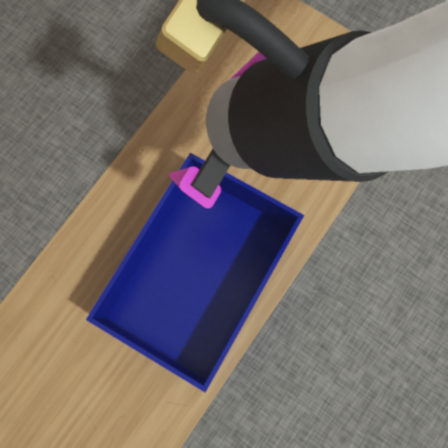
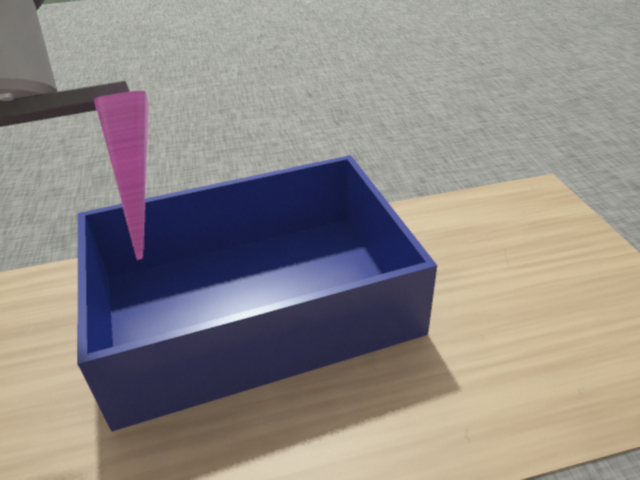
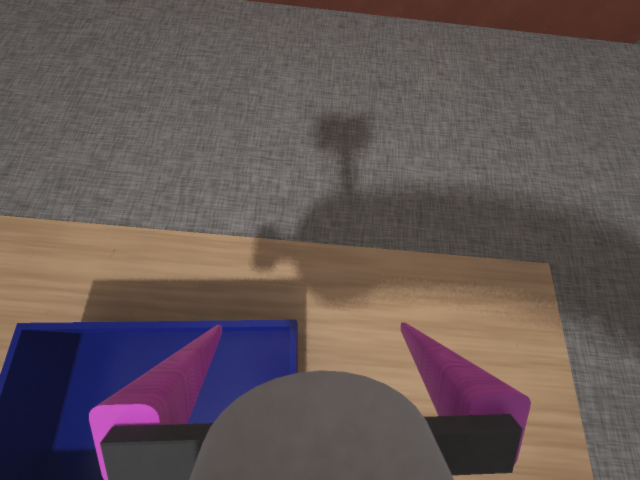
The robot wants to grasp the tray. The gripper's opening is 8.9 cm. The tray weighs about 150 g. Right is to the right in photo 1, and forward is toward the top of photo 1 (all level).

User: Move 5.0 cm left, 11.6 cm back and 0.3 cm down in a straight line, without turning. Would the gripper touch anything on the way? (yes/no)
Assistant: no
